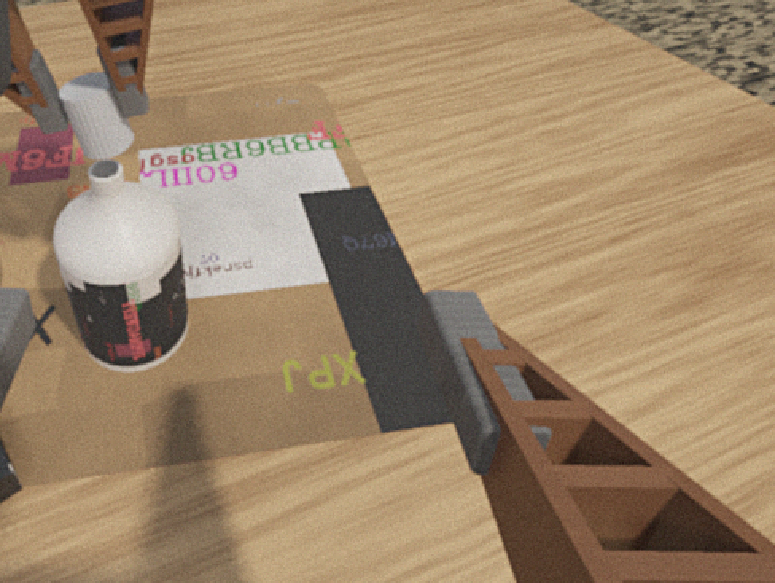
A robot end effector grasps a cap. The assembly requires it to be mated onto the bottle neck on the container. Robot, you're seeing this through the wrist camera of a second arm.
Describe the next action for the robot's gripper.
Tilt the cap's rear end 9° to the right and 5° nearer to the camera, pivoting on its leading end. Move the cap 3.0 mm to the left and 3.6 mm further from the camera. Then slide it straight on.
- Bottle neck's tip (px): (105, 169)
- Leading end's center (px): (108, 143)
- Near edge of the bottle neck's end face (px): (107, 180)
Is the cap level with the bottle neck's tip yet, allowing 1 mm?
No
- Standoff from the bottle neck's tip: 15.3 mm
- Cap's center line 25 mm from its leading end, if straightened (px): (97, 86)
